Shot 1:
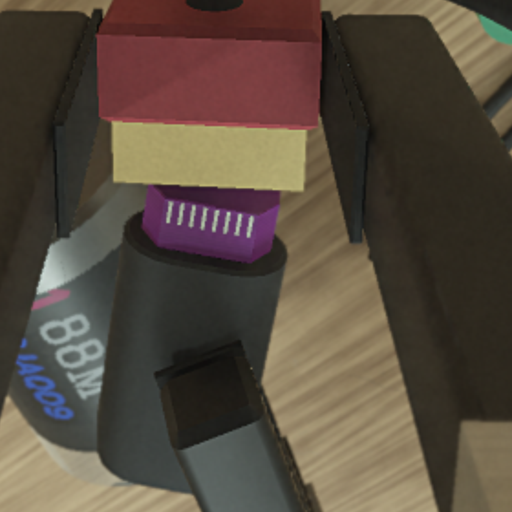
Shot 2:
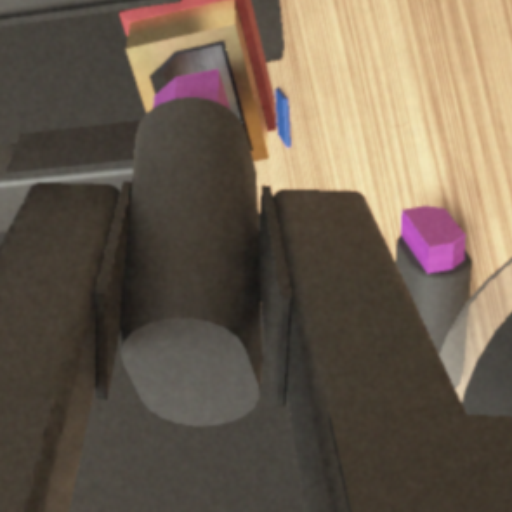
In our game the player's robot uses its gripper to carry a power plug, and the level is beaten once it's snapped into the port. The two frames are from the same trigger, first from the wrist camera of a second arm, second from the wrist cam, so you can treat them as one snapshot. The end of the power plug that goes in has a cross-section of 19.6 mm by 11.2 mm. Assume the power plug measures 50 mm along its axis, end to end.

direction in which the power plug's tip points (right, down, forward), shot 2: [0.05, -0.71, 0.70]
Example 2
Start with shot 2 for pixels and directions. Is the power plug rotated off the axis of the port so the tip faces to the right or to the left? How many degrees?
0°
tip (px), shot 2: [198, 121]
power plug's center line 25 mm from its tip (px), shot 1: [190, 327]
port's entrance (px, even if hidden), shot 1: [212, 155]
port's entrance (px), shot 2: [200, 105]
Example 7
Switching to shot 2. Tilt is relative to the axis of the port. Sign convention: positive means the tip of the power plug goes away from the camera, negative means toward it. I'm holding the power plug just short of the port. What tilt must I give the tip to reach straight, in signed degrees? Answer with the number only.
8
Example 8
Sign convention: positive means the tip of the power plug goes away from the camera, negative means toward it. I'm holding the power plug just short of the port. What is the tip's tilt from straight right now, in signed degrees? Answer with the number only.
-8
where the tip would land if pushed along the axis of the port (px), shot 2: [199, 104]
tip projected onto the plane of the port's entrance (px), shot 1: [215, 155]
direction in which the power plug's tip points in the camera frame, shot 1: [0.14, -0.93, -0.35]
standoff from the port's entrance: 5.3 mm
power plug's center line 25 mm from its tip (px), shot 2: [195, 233]
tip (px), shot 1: [214, 187]
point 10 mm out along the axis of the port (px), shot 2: [199, 138]
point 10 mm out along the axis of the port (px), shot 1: [212, 214]
